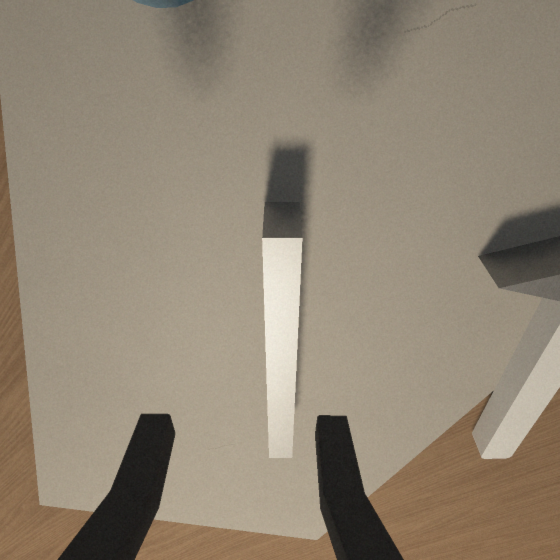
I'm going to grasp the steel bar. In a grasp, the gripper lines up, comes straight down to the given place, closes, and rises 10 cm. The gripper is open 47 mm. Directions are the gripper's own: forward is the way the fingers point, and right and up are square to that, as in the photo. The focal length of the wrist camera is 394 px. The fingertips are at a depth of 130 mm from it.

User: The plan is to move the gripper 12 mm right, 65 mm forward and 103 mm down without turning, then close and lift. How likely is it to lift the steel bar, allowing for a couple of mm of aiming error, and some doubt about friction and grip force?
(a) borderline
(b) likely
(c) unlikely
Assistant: a
